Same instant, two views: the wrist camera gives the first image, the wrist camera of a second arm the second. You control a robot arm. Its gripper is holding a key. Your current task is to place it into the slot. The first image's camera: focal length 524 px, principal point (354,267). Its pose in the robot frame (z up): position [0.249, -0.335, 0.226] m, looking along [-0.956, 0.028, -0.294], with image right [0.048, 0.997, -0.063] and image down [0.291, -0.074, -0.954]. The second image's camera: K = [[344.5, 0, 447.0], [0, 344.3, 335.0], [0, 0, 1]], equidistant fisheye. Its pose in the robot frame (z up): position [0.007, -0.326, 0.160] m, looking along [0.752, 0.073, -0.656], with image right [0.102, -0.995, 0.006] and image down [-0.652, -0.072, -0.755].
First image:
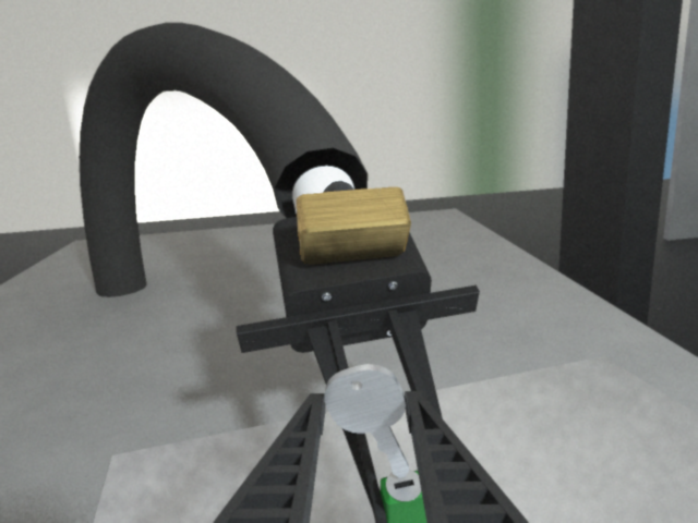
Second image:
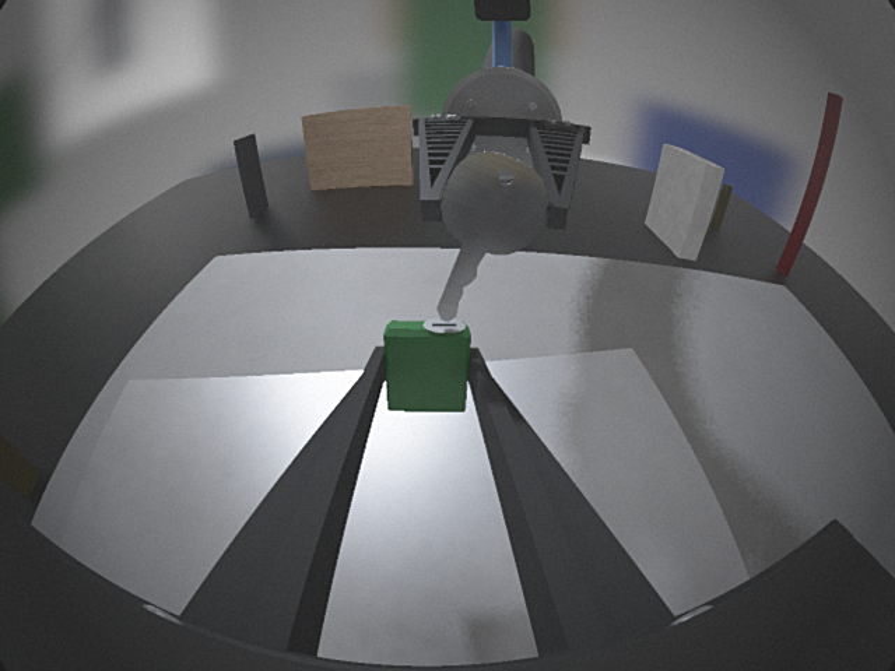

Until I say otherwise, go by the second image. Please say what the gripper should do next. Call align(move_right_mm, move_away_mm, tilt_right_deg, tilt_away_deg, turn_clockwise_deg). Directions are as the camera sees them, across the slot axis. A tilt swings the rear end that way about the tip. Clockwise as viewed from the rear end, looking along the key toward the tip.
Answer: align(-0.1, 2.1, -18, 13, -12)
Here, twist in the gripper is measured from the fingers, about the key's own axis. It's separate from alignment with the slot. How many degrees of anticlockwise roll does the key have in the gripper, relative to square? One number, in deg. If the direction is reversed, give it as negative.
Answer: -2
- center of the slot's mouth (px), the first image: (404,484)
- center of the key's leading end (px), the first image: (402,475)
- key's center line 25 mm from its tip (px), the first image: (378,426)
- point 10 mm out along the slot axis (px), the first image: (404,468)
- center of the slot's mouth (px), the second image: (444,325)
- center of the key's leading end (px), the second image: (444,319)
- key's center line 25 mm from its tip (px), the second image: (475,246)
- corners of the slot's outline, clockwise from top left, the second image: (432,323), (456,324), (456,326), (432,326)
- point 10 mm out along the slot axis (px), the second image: (445,294)
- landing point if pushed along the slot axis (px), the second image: (444,327)
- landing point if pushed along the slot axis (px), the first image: (402,479)
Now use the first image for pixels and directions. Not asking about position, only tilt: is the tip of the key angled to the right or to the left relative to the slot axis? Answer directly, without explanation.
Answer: right
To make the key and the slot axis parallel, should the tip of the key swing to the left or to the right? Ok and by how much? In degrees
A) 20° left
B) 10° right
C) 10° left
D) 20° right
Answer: A
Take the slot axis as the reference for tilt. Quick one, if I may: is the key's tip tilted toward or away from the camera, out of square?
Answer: Toward
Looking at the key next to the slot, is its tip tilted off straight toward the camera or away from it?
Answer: Its tip is tilted off toward the camera.
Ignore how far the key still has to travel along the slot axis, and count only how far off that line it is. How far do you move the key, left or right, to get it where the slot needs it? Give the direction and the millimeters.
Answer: 0.6 mm right
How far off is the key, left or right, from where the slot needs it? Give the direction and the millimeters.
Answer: 0.6 mm left
